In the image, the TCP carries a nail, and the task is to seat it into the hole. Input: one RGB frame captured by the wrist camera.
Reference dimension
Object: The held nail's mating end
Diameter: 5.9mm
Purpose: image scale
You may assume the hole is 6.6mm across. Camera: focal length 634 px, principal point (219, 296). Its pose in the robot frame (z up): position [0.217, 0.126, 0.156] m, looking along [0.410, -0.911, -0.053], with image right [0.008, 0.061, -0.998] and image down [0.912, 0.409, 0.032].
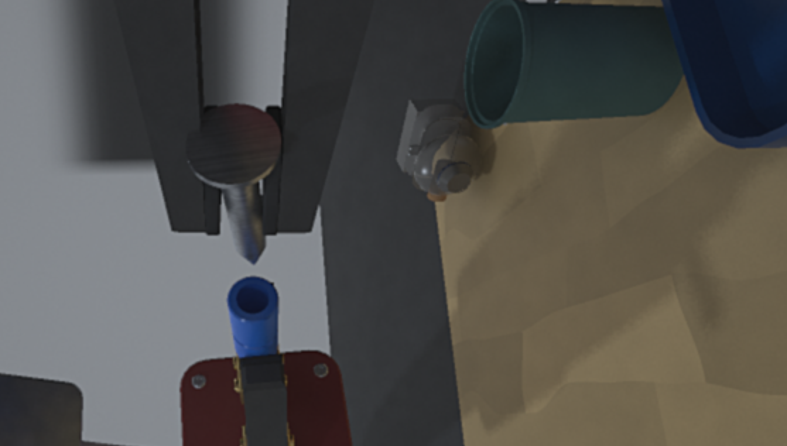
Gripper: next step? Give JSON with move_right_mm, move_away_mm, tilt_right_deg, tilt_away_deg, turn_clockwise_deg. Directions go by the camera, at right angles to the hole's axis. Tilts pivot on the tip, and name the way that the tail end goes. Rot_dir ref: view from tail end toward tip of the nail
{"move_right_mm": -0.7, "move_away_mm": -4.7, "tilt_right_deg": 3, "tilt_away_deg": 3, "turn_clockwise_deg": 0}
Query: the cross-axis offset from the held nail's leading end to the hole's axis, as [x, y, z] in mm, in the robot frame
[3.2, 3.5, 0.7]
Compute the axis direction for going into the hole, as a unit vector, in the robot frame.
[0.74, -0.66, -0.11]
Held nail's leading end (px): (253, 262)
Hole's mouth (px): (252, 298)
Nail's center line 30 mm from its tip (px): (239, 180)
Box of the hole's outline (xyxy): [236, 283, 269, 314]
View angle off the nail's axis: 24.3 degrees
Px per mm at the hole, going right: 5.1
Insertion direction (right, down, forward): [0.08, 0.40, 0.91]
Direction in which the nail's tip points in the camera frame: [0.12, 0.36, 0.93]
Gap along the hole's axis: 6.2 mm
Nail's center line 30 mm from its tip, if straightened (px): (248, 171)
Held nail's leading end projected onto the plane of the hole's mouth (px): (254, 276)
